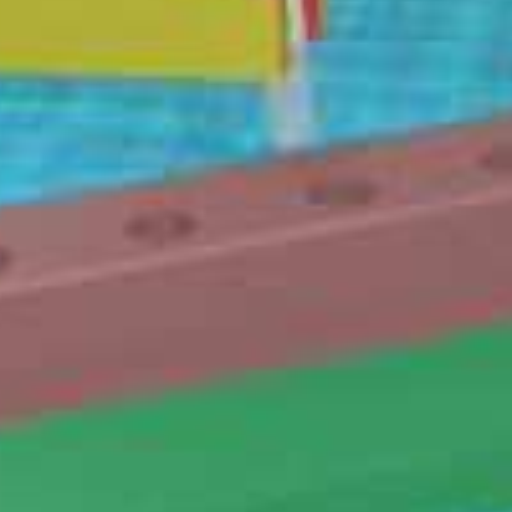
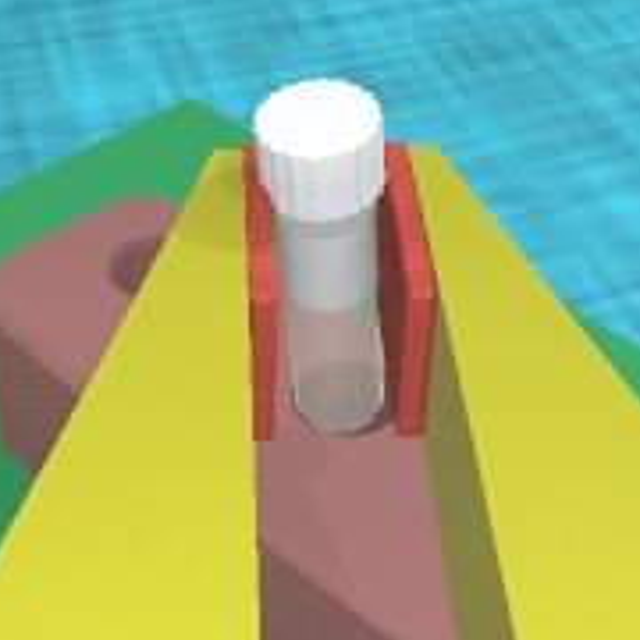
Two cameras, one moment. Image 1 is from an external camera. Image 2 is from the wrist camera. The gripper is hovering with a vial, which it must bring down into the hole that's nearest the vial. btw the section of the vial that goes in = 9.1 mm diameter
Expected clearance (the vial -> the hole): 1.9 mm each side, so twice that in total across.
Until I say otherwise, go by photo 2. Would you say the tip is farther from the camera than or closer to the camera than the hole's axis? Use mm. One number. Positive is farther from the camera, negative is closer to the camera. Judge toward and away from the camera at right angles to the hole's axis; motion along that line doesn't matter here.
-9.9

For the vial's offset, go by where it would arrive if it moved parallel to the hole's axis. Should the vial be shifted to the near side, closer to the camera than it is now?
No

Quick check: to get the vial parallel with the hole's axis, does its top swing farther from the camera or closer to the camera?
farther

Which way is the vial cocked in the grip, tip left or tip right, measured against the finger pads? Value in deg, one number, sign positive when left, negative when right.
-6

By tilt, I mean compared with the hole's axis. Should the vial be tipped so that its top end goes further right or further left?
right

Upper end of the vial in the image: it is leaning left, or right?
left
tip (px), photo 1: [292, 136]
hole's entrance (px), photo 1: [341, 191]
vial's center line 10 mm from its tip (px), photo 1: [286, 84]
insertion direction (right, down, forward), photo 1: [0.05, 0.89, 0.44]
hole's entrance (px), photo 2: [347, 396]
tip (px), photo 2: [340, 402]
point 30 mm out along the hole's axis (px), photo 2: [351, 185]
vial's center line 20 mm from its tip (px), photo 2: [329, 269]
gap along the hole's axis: 8.6 mm
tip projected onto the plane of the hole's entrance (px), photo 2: [339, 458]
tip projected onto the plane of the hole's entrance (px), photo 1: [295, 180]

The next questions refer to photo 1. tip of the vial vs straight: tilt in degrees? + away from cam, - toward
-6°
